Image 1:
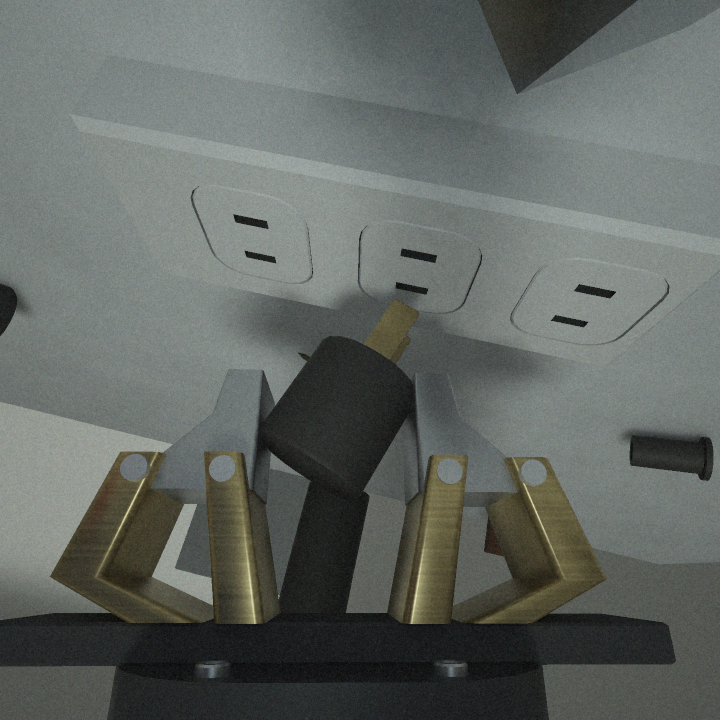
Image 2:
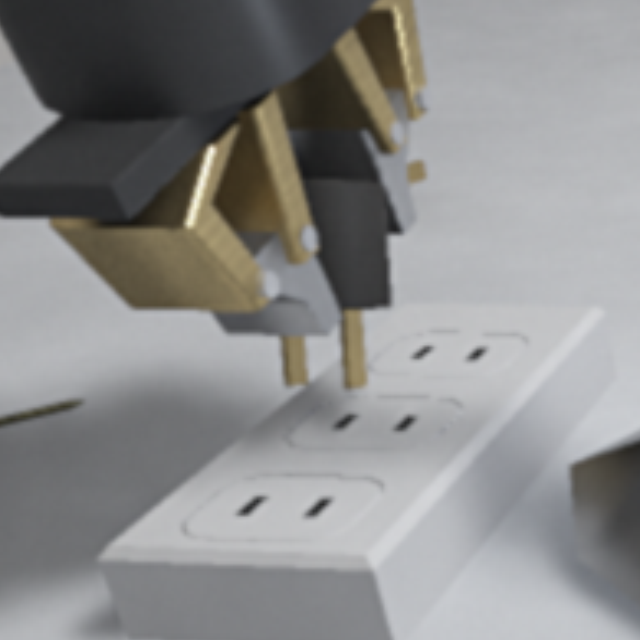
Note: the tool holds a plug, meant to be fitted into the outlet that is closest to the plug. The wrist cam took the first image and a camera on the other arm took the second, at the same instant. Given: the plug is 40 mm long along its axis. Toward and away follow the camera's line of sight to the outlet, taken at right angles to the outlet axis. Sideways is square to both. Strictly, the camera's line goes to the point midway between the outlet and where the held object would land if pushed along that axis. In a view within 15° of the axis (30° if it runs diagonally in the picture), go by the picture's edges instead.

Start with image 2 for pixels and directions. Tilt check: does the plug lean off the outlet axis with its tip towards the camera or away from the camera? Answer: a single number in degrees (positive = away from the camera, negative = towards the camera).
-15
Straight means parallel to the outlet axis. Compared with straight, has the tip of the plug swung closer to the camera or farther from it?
closer
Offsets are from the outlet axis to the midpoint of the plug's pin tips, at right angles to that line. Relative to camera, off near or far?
Far
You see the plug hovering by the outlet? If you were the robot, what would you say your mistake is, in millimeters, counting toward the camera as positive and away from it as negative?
-5 mm
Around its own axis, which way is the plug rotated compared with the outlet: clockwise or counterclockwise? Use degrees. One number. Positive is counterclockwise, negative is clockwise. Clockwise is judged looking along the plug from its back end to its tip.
-2
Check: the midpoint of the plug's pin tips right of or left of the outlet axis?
left
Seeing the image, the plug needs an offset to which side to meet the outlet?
The right
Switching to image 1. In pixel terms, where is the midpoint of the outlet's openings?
(414, 272)
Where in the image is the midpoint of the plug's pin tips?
(403, 320)
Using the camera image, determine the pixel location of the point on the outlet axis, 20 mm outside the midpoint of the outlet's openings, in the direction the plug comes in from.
(397, 353)
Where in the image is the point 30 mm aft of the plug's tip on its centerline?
(333, 427)
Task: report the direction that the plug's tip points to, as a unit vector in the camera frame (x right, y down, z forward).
[0.52, -0.77, 0.37]
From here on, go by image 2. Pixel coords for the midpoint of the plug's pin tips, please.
(326, 387)
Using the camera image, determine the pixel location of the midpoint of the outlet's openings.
(375, 422)
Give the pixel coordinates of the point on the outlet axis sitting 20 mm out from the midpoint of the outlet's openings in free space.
(350, 328)
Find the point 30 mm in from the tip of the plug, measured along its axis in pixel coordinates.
(314, 232)
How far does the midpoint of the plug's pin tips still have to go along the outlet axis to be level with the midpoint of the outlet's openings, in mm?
7 mm
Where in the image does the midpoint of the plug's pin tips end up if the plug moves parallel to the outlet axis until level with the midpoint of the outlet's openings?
(335, 420)
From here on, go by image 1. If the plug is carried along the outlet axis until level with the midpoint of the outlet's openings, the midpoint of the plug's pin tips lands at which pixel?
(409, 293)
